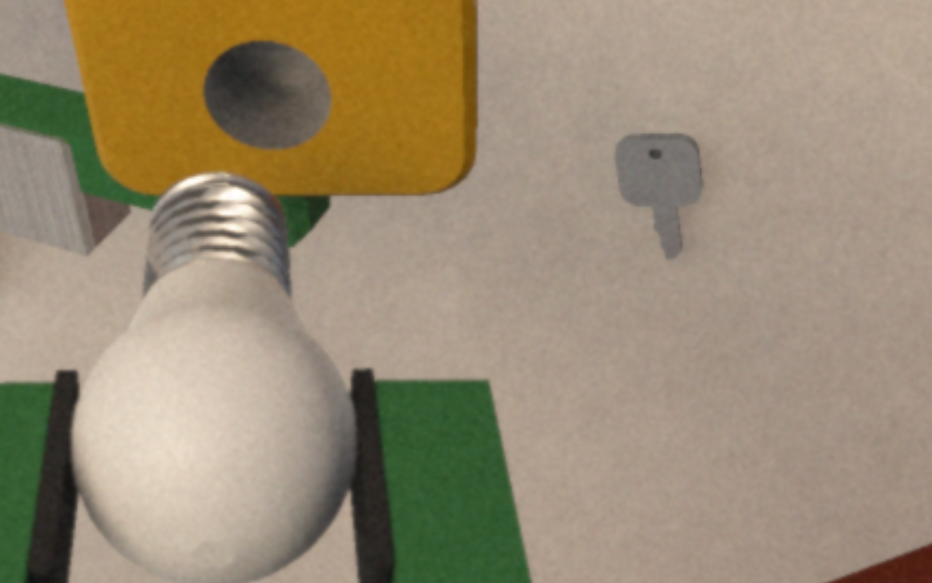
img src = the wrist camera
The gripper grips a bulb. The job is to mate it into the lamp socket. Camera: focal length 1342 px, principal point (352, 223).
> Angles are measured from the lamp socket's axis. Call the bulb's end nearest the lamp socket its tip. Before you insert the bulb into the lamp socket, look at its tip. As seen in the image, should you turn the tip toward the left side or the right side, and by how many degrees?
The right side, 9 degrees
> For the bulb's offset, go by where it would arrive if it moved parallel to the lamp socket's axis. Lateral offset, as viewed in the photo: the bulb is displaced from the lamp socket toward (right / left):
Left
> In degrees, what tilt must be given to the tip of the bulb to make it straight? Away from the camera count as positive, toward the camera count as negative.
-2°
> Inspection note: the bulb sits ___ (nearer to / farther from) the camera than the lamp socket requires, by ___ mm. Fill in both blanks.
Farther from, 0.9 mm
